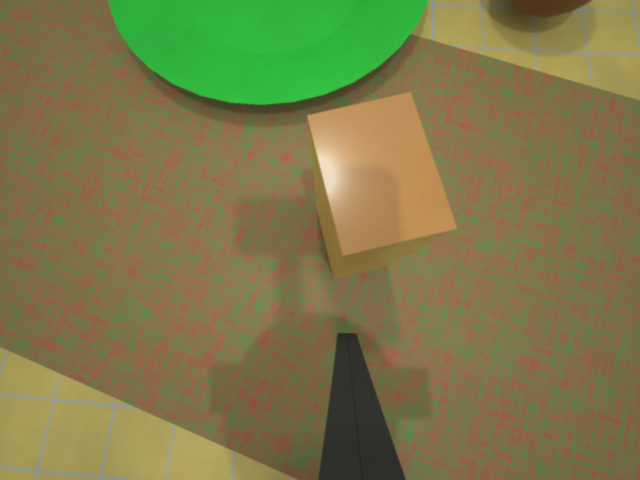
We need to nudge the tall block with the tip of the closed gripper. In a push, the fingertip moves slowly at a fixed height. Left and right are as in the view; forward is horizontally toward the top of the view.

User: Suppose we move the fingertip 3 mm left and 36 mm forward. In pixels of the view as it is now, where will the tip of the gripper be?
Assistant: [338, 264]

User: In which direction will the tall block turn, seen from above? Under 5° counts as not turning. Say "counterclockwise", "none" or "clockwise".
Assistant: clockwise
